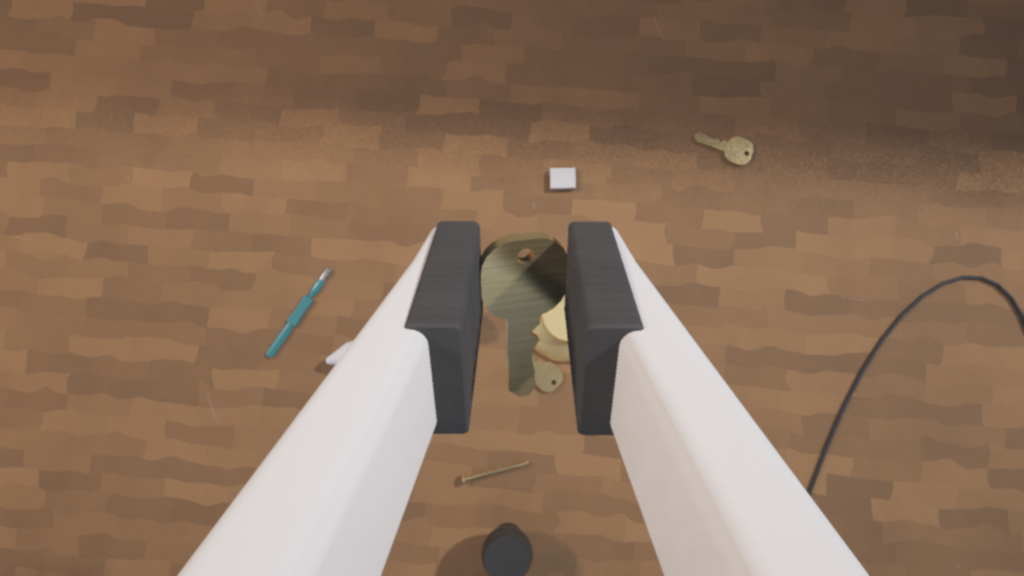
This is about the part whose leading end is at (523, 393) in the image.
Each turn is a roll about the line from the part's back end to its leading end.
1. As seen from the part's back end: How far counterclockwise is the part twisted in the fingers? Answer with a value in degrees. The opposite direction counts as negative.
15
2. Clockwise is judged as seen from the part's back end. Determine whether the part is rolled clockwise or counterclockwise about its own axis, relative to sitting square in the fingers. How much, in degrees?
15 degrees counterclockwise
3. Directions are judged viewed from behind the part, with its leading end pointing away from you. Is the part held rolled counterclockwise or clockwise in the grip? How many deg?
15 degrees counterclockwise
